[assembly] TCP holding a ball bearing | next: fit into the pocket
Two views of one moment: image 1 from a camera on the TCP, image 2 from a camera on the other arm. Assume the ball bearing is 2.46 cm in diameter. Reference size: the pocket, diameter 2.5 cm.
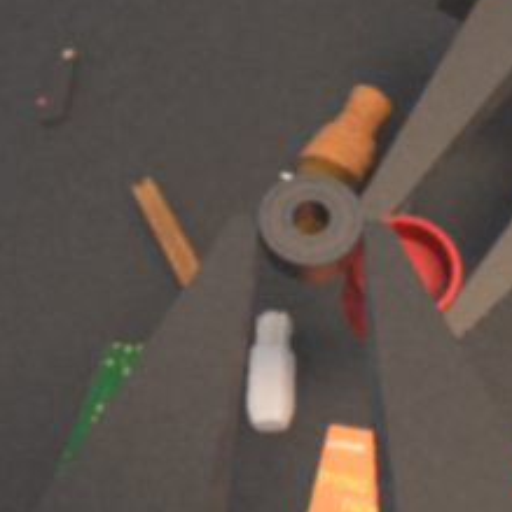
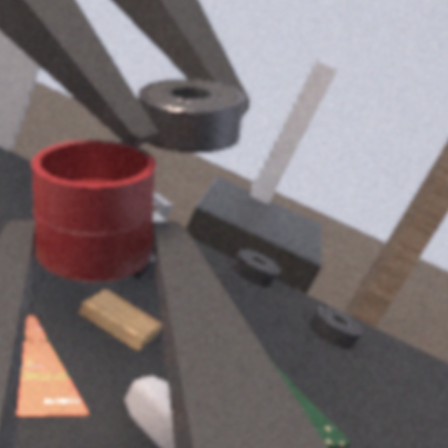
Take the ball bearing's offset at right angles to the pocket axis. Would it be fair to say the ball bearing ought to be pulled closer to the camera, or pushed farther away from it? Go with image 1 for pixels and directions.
pulled
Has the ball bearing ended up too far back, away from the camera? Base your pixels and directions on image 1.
Yes
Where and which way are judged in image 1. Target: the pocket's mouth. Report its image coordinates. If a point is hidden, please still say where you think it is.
[403, 266]
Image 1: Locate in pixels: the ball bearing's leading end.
[310, 236]
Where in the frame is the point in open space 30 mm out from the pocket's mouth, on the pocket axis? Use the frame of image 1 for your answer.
[422, 209]
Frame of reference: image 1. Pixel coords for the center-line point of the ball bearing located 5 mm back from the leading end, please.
[310, 226]
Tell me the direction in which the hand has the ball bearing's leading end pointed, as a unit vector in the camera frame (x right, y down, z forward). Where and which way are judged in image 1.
[-0.01, 0.45, 0.90]
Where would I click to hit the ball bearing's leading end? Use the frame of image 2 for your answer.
[187, 134]
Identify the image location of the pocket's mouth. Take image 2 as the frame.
[94, 161]
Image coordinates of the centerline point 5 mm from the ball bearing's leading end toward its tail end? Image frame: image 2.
[189, 113]
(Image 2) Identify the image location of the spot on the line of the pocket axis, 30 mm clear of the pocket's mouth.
[94, 26]
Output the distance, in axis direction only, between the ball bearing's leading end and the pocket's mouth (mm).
3.2
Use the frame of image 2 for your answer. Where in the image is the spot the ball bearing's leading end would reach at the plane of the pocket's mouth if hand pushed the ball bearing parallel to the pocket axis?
[186, 146]
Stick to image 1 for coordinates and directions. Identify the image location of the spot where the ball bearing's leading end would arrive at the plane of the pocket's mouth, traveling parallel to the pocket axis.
[310, 241]
